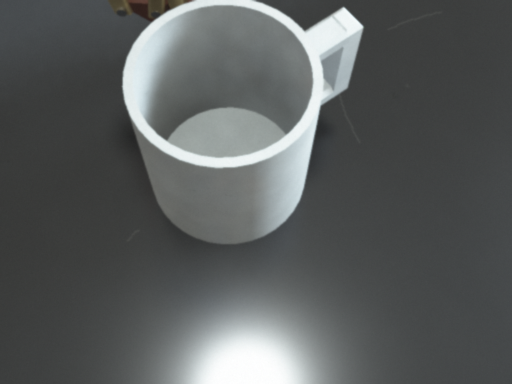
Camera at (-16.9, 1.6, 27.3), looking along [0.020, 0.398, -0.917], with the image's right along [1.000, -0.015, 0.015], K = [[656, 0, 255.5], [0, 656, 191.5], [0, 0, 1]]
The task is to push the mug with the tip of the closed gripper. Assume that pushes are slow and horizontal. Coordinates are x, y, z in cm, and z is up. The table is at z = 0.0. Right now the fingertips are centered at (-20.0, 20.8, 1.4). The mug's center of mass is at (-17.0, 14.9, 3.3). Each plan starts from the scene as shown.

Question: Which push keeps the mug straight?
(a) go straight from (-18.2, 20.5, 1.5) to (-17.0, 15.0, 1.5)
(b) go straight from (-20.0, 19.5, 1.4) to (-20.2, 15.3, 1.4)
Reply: (a)
